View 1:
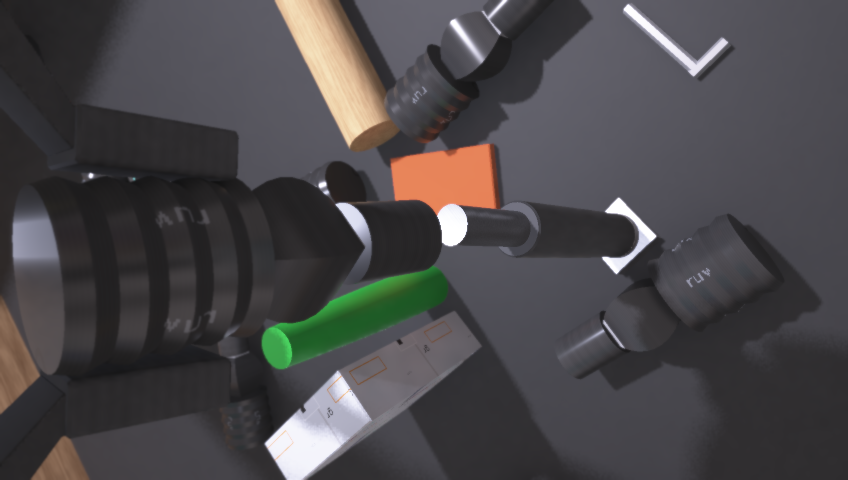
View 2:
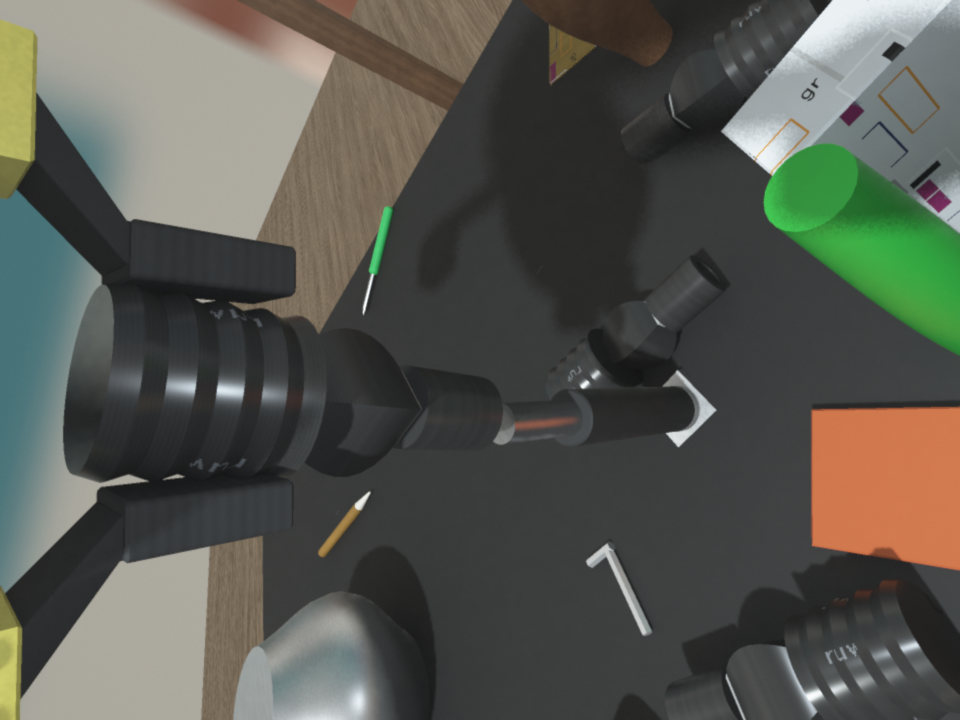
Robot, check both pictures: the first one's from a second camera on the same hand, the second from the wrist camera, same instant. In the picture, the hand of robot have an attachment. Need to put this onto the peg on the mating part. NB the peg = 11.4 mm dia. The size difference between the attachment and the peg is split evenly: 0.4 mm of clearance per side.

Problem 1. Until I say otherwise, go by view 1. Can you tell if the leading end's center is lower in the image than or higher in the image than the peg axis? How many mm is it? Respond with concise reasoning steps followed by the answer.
Leading end at (416, 235), peg at (451, 224)
Gap along the axis ≈ 11.2 mm
Pushed straight on, it lands at (444, 236)
Its miss has a component of 12.4 px toward the bottom of the picture
Scale that way ≈ 3.62 px/mm
Offset = 12.4 / 3.62 = 3.4 mm
Final answer: Lower, 3.4 mm

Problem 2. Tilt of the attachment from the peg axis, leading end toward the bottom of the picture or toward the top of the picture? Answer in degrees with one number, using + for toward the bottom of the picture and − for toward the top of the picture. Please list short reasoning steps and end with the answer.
Leading end at (416, 235)
50 mm back along its center line: (240, 256)
If it were straight, that would be at (239, 228)
The difference has a component of 27.7 px toward the bottom of the picture
At about 5.08 px/mm, that's 27.7 / 5.08 = 5.5 mm
Its tail end leans asin(5.5 / 50) = 6° that way, so its leading end points toward the top of the picture
Final answer: -6

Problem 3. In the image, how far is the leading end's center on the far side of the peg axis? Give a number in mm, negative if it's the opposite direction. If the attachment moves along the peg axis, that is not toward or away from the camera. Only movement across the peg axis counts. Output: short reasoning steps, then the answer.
View 1: leading end at (416, 235), peg at (451, 224)
View 2: leading end at (476, 413), peg at (499, 423)
Let g be the gap along the axis, d the offset away from view 1's camera, and s the offset downward in view 1
s ≈ 3.4 mm
In view 1 it looks 9.0 mm out along the axis: 0.65 g + 0.76 d - 0.01 s = 9.0
In view 2 it looks 5.7 mm out along the axis: 0.69 g - 0.72 d - 0.11 s = 5.7
Solving: g = 11.2 mm, d = 2.3 mm
Final answer: 2.3

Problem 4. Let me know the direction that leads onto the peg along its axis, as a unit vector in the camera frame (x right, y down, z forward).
[0.69, 0.02, 0.73]

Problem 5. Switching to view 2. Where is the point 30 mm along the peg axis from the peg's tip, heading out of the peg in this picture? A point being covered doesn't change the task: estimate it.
(412, 430)

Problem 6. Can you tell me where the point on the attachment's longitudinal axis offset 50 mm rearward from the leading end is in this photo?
(293, 396)

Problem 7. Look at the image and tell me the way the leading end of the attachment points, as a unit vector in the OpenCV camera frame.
[0.70, 0.13, 0.70]

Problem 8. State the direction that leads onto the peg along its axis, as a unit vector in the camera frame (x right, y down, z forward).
[0.70, 0.02, 0.72]

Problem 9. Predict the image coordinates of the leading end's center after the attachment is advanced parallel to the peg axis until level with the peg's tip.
(506, 411)

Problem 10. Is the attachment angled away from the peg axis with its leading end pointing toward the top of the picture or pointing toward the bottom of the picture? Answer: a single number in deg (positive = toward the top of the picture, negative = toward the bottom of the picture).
-6
